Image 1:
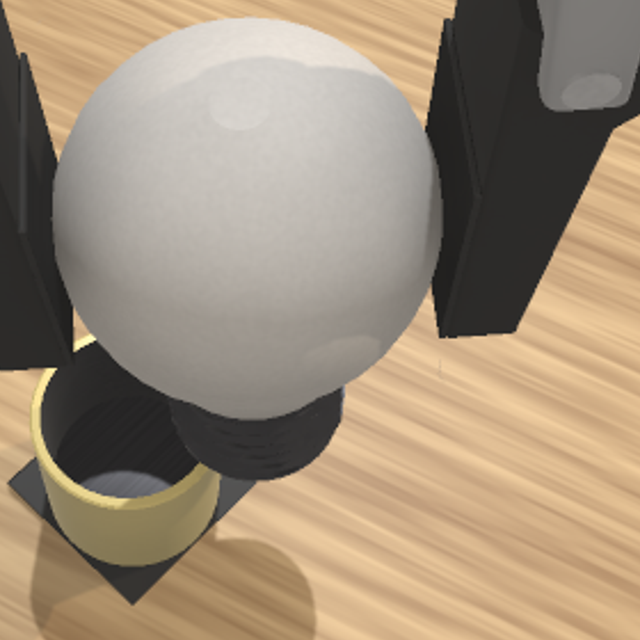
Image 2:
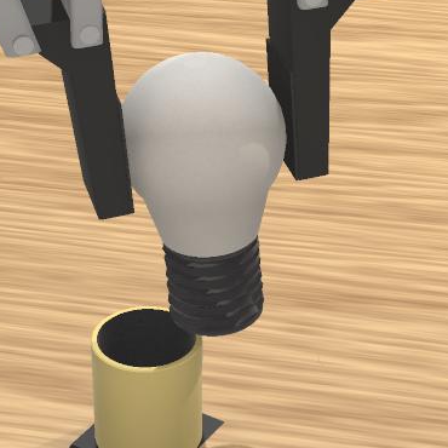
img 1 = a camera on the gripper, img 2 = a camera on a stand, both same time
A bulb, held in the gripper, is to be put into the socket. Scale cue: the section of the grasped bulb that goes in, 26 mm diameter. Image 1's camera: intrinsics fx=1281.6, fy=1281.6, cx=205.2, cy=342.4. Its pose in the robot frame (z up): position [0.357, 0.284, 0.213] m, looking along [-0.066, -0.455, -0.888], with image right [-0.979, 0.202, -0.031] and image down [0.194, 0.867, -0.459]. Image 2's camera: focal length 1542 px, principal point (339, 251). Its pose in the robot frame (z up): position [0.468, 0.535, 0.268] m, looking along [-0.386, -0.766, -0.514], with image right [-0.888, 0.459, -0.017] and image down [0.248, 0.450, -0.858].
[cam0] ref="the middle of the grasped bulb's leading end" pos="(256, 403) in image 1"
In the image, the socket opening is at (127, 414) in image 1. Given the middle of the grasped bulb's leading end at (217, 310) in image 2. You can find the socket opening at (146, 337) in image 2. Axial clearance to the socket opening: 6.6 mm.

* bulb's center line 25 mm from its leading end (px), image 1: (252, 329)
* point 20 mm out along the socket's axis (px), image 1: (122, 361)
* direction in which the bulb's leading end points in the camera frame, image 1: [0.06, 0.42, 0.90]
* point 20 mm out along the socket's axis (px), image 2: (145, 276)
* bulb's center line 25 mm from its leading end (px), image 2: (210, 232)
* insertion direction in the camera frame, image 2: [-0.05, 0.84, 0.54]
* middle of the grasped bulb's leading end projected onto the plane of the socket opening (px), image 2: (217, 330)
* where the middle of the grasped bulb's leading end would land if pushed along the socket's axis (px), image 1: (253, 419)

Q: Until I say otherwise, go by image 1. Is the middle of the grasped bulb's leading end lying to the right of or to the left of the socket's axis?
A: right

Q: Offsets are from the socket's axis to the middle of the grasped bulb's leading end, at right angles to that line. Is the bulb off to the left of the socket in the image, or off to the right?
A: It's off to the right.

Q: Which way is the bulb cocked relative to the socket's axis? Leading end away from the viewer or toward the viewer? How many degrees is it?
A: 0.7° toward

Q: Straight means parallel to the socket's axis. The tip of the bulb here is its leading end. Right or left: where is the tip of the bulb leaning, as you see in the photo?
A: right

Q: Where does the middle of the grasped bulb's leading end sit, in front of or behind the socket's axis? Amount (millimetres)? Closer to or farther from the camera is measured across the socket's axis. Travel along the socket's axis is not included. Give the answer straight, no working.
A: 0 mm
